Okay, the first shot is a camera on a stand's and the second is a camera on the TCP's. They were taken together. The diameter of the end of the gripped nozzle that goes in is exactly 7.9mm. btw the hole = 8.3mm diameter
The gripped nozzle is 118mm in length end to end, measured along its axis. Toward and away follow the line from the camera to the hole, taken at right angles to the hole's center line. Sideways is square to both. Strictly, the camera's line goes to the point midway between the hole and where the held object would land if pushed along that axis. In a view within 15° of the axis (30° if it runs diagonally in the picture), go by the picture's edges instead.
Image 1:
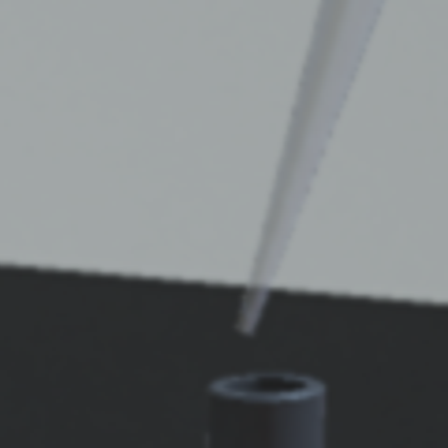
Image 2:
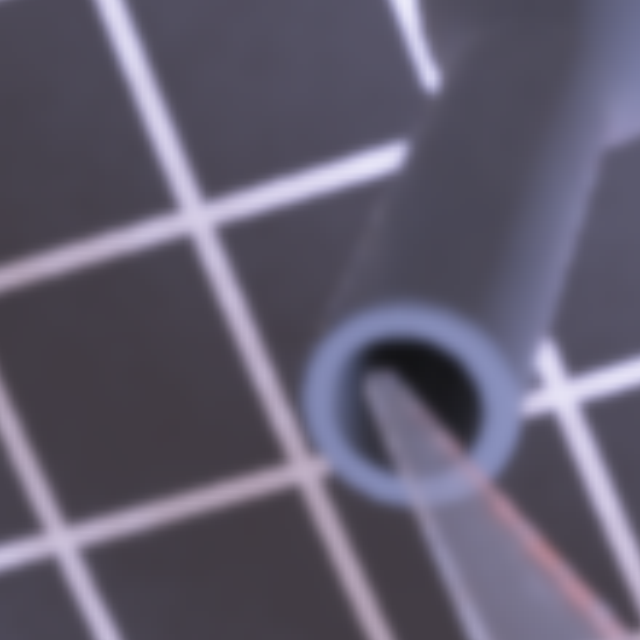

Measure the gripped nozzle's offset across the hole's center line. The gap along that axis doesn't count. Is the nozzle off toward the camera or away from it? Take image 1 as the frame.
away

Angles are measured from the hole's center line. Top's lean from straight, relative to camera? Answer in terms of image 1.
15° away from the camera.

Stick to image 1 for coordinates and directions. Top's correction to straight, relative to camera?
15° toward the camera.

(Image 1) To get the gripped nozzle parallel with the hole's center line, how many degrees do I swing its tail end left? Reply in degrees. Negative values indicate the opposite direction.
16

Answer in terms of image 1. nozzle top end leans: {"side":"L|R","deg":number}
{"side":"R","deg":16}

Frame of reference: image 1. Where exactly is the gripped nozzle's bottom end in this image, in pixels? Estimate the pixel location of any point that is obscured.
(243, 332)

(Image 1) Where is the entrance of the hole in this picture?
(265, 385)

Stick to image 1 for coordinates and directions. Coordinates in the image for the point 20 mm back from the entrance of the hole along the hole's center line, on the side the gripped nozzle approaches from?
(270, 192)

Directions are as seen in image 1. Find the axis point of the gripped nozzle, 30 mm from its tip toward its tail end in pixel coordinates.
(335, 50)

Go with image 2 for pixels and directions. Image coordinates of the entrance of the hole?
(407, 407)

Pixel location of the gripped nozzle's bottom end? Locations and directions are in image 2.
(381, 385)

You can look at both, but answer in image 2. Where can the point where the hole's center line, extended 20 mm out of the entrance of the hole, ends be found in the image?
(343, 580)

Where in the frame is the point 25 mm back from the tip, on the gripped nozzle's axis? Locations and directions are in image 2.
(507, 583)

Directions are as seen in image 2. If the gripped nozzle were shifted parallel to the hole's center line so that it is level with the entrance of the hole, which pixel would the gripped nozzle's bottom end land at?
(397, 345)

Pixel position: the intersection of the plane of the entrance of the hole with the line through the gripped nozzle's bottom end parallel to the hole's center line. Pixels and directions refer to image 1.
(242, 380)
